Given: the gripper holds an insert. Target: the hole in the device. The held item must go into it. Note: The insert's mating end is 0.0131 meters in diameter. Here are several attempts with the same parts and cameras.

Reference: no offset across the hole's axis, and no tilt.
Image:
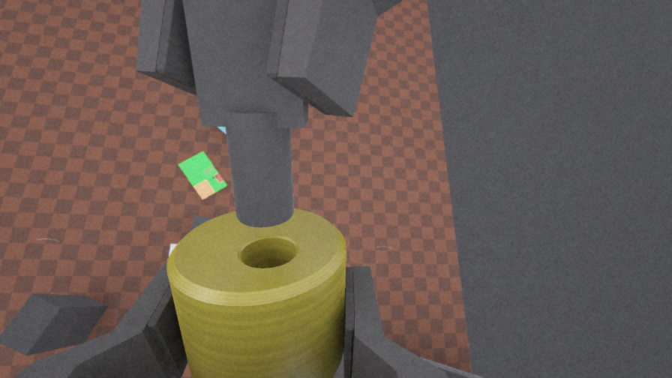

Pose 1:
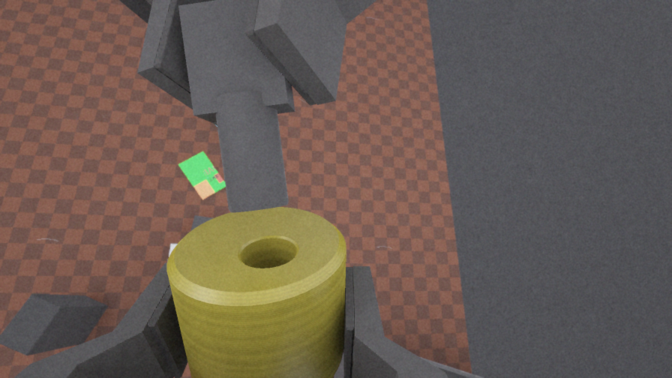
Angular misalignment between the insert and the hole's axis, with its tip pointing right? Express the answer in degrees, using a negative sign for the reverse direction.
+2.4
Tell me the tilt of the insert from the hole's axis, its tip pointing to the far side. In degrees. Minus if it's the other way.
-21.6
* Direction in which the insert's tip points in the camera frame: [0.12, 0.99, 0.04]

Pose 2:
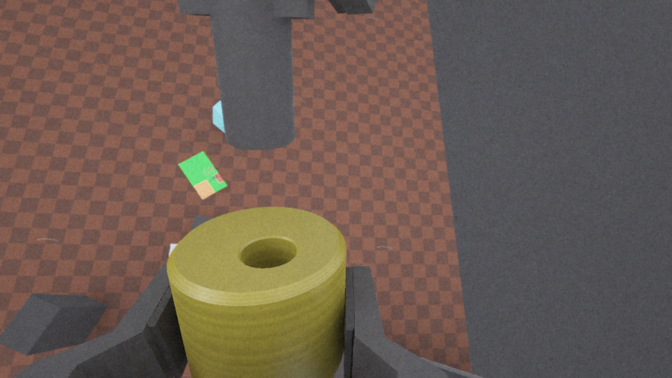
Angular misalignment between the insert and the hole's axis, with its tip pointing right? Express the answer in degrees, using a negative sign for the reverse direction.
-0.2
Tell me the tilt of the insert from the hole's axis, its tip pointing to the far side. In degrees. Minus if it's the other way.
+3.4
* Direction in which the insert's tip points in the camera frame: [-0.03, 0.90, 0.44]

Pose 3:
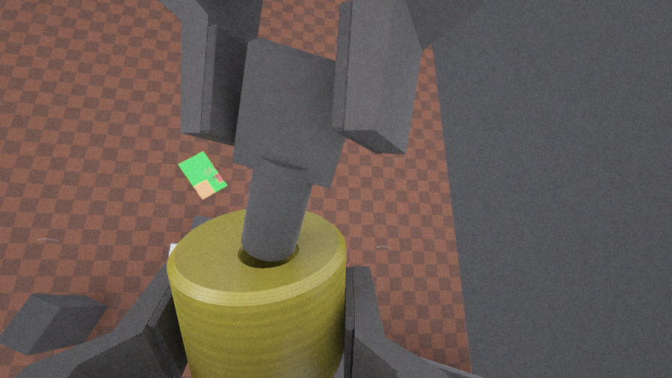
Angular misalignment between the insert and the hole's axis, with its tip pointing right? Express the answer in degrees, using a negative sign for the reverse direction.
-13.1
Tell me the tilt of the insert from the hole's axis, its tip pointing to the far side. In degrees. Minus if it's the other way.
+10.2
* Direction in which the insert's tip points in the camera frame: [-0.27, 0.84, 0.47]

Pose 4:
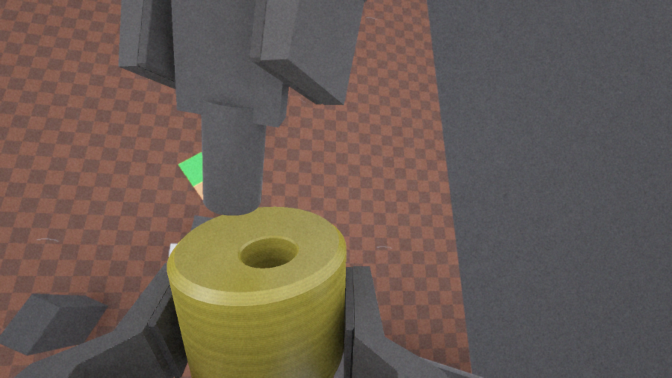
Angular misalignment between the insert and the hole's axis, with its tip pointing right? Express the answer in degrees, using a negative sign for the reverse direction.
-7.5
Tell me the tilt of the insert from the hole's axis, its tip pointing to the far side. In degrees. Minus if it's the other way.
+6.1
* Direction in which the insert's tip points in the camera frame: [-0.17, 0.88, 0.44]

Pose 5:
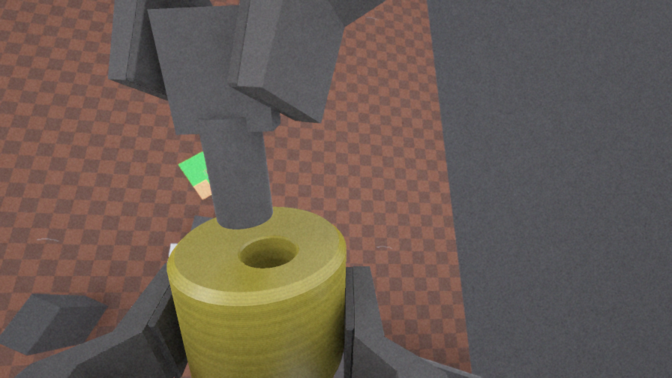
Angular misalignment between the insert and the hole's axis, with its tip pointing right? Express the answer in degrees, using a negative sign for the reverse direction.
+2.7
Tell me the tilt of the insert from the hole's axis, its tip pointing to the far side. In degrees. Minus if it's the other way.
-1.6
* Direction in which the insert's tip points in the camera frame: [0.04, 0.93, 0.37]

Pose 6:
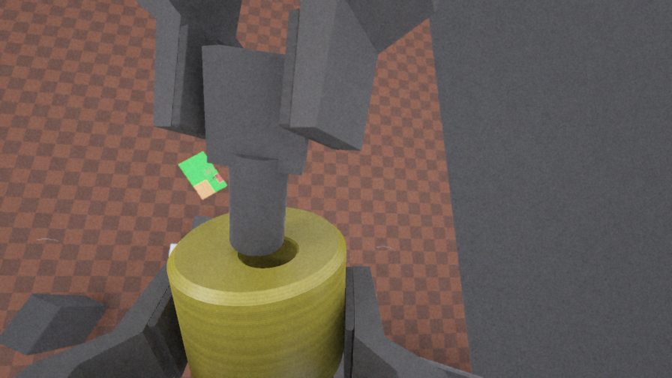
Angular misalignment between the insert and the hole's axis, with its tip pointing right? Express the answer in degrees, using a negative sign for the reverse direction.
-6.0
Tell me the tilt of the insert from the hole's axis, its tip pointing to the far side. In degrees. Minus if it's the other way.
+4.9
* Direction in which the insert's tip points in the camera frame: [-0.14, 0.89, 0.43]

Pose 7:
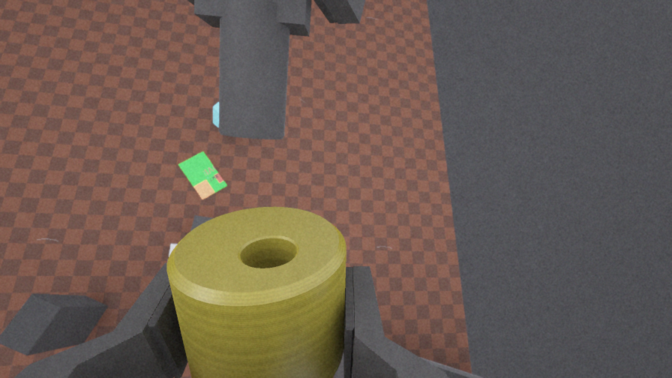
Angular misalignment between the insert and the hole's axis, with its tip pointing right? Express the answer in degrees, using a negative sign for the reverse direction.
-6.8
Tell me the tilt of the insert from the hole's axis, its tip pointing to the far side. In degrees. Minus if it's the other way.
-8.9
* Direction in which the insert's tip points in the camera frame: [-0.09, 0.97, 0.22]
